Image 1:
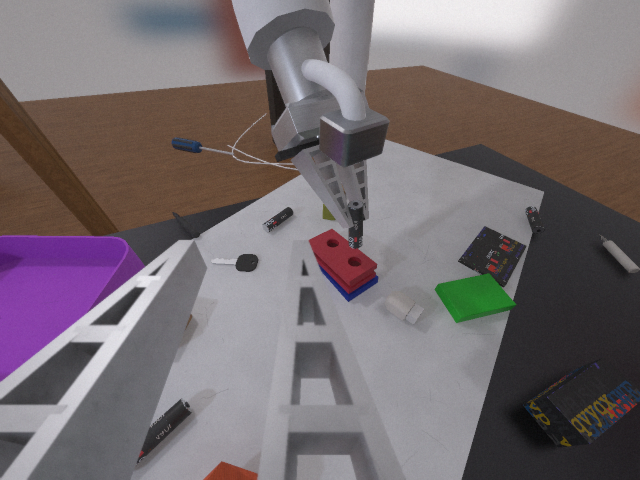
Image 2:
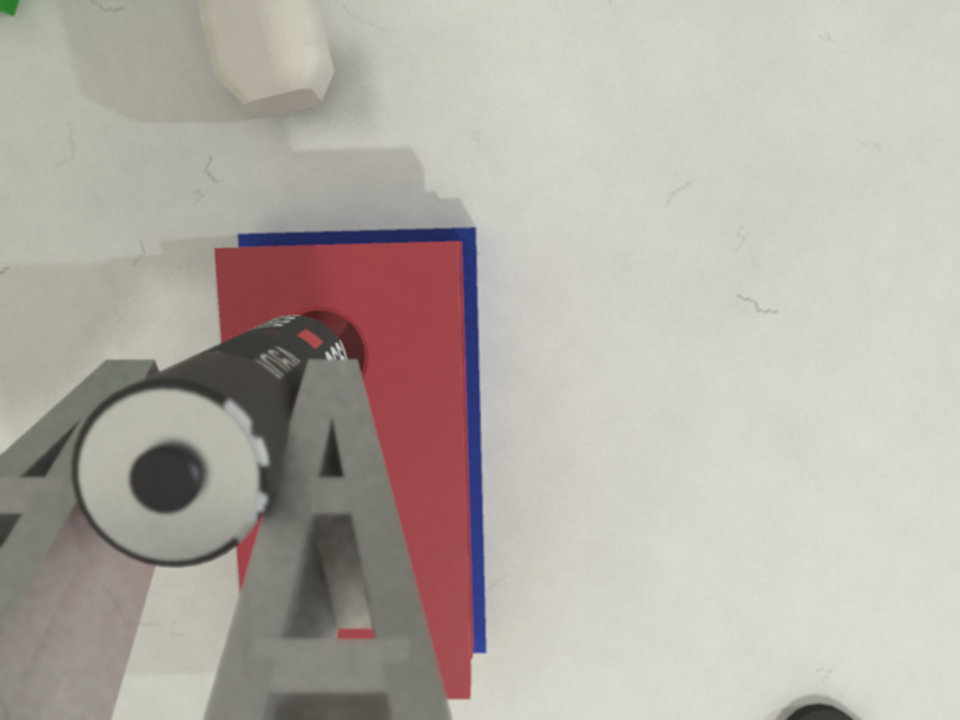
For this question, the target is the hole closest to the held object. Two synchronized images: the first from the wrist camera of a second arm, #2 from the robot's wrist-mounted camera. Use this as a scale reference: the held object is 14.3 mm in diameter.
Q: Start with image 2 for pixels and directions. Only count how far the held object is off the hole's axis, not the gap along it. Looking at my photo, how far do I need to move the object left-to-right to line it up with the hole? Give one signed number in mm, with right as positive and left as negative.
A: -3.1 mm

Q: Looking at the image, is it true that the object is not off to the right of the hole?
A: No

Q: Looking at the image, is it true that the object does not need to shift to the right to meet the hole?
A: Yes

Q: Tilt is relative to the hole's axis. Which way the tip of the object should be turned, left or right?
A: It should be turned to the right.

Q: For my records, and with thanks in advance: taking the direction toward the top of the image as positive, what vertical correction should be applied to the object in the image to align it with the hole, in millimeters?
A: -2.4 mm

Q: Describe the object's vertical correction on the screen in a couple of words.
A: Move it down

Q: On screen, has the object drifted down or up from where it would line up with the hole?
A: Up
